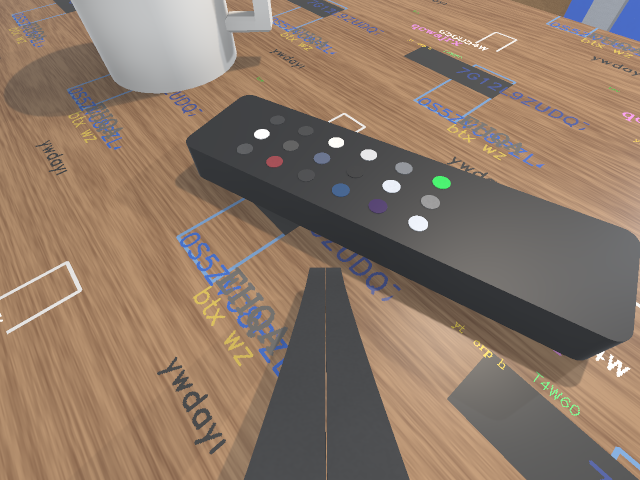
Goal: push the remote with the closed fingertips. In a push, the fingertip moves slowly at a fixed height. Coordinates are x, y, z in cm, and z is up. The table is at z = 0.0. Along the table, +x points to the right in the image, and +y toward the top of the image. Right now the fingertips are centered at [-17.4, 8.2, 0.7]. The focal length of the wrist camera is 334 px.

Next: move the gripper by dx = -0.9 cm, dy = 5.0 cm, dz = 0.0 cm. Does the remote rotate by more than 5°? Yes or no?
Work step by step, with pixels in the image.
The push goes from [325, 275] to [303, 178].
In the image, it goes mostly up.
The center of mass is at [379, 198]. Projected to the push's height, it's at [378, 202].
The push's line passes left of the center of mass.
Pushing up, left of the center of mass, turns it clockwise.
Answer: Yes

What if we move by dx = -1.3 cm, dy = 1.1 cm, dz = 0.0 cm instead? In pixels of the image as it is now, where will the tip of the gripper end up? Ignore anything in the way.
[291, 251]

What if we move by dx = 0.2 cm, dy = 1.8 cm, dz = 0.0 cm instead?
[330, 236]

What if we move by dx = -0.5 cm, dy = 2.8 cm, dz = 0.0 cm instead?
[312, 217]

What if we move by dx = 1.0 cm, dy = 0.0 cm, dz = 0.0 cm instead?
[351, 275]

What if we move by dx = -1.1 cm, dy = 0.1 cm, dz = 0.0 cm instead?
[293, 273]
